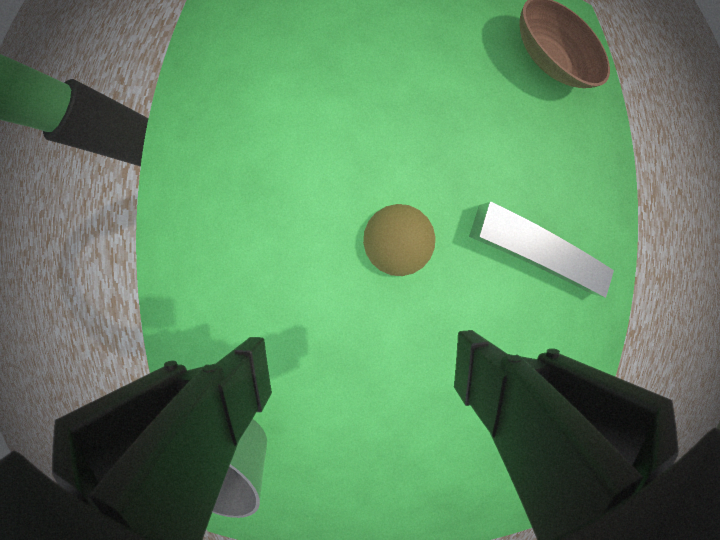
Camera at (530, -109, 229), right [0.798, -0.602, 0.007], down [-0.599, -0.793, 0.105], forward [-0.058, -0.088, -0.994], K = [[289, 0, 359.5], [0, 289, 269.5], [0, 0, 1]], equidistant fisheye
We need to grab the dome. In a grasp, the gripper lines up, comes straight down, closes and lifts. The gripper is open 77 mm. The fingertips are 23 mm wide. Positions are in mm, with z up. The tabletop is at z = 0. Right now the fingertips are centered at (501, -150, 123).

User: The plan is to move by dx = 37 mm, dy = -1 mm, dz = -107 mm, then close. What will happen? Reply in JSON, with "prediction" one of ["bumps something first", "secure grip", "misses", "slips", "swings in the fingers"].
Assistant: {"prediction": "slips"}

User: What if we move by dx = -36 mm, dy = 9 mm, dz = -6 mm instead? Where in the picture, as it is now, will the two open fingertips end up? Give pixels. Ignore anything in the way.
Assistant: (208, 382) and (371, 388)

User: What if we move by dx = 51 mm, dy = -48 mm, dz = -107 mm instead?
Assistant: (400, 317) and (491, 311)
